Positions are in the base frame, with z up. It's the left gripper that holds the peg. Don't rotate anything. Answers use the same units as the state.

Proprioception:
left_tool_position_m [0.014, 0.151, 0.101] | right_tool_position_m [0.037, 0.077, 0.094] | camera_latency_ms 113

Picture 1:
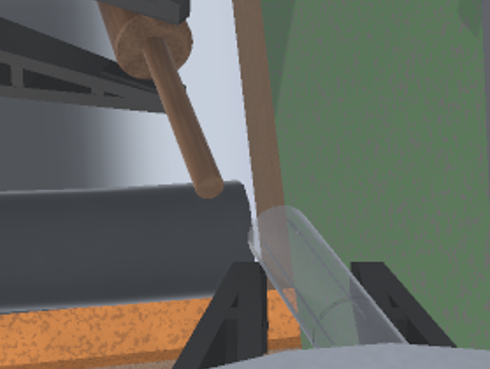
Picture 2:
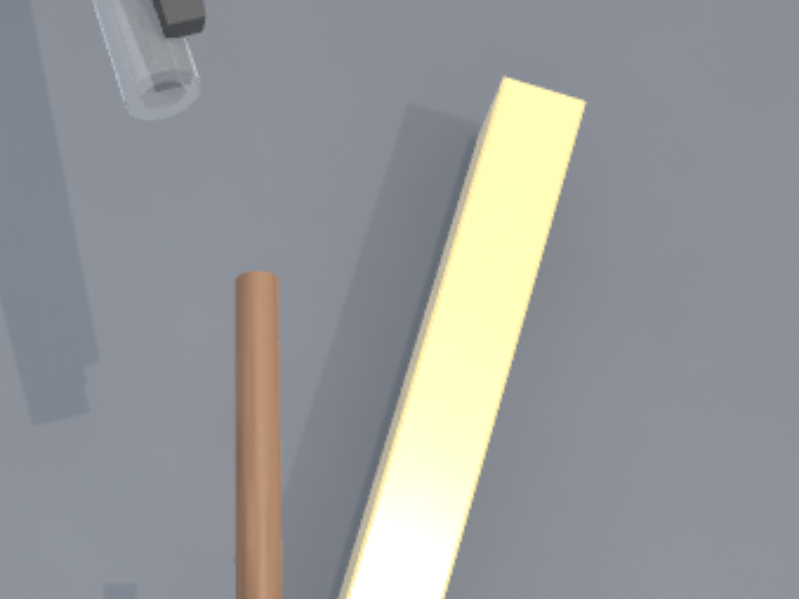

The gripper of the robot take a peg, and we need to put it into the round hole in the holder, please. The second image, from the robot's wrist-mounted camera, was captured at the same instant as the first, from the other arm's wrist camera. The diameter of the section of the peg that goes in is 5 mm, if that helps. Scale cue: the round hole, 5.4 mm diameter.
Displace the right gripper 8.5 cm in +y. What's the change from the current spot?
[0.000, 0.085, 0.000]
